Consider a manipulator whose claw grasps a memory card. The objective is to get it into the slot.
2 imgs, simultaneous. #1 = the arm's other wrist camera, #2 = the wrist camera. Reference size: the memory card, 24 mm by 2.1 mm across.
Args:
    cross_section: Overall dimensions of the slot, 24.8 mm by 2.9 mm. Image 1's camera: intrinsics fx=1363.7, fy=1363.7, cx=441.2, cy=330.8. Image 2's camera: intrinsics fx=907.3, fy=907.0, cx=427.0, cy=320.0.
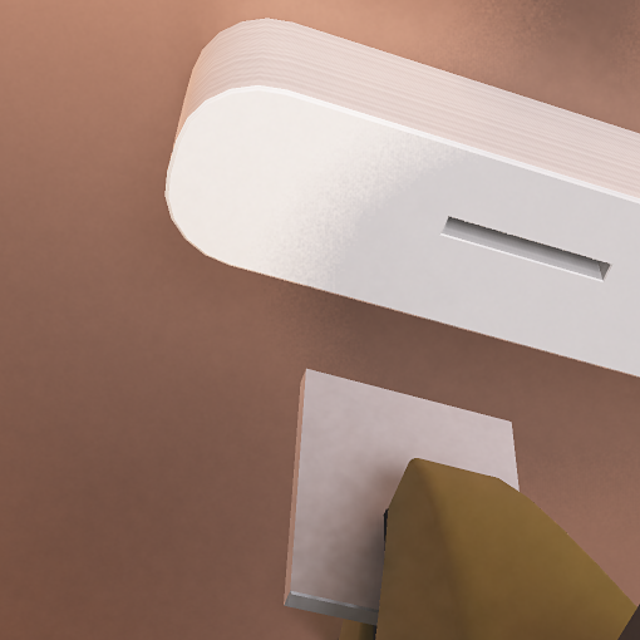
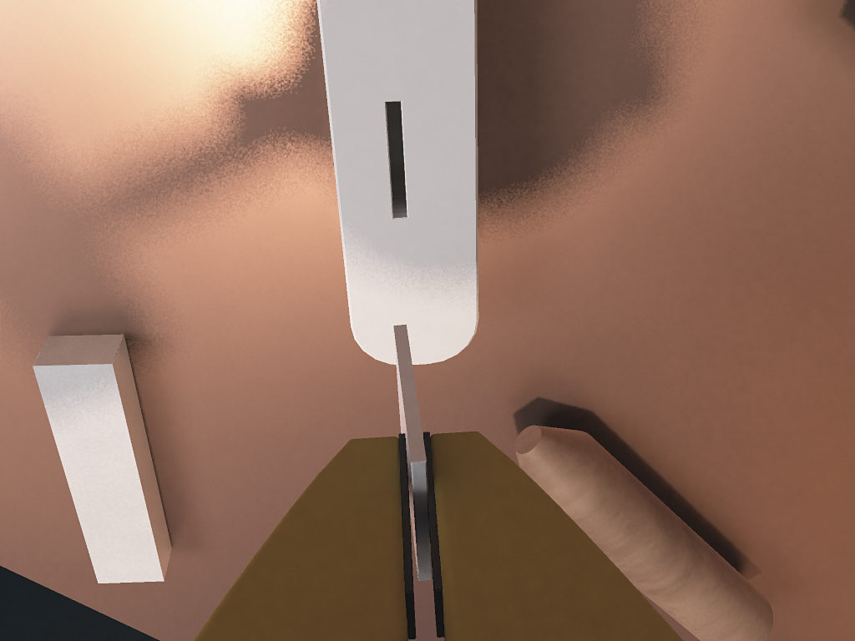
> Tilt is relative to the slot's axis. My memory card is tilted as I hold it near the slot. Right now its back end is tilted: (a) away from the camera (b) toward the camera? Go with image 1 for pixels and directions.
a

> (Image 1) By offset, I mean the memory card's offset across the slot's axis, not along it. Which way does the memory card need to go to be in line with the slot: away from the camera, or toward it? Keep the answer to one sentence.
It needs to go away from the camera.

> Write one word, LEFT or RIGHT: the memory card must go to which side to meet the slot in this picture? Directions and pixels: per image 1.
RIGHT

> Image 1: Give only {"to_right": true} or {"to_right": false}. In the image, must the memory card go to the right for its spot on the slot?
{"to_right": true}

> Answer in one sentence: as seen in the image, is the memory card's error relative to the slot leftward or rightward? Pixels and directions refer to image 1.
Its error is leftward.
